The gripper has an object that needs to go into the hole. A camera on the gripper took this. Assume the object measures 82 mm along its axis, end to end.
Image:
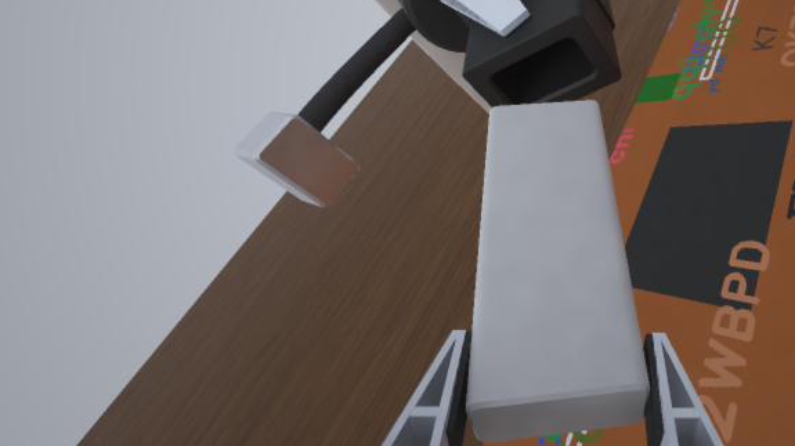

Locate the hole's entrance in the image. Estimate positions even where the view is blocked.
[543, 76]

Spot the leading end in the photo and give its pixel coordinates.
[545, 123]

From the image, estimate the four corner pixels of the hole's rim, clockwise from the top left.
[488, 78], [571, 37], [597, 74], [518, 111]

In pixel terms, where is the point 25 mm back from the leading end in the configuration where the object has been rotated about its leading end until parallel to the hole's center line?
[547, 187]

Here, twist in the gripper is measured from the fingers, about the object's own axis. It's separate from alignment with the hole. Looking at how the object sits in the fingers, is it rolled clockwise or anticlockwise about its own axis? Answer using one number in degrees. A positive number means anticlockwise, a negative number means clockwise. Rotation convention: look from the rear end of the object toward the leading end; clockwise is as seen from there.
3

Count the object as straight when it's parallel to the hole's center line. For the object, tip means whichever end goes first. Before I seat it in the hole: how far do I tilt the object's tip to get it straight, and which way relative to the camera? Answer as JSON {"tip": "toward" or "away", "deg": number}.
{"tip": "toward", "deg": 2}

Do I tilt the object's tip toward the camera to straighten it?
Yes.

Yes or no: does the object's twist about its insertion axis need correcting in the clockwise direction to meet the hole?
No

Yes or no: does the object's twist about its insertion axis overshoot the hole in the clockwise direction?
Yes

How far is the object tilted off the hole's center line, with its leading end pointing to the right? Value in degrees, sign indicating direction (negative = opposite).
-1

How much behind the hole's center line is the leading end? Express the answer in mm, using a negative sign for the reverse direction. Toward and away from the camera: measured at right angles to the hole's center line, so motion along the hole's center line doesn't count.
-3

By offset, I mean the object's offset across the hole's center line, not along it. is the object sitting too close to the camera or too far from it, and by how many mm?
too close to the camera, 3 mm
